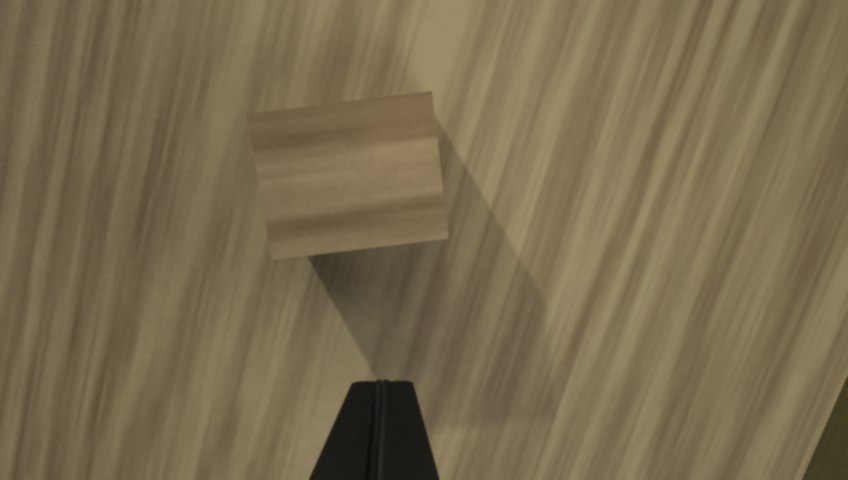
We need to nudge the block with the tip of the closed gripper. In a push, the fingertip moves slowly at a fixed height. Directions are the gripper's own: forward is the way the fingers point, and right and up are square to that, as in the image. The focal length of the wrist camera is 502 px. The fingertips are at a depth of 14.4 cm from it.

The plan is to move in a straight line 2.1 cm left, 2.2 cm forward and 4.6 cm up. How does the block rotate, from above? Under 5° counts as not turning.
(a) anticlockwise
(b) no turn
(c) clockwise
c

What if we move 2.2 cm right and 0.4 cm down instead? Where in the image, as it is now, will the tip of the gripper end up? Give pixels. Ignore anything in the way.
[457, 398]

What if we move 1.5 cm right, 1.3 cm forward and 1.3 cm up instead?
[433, 323]
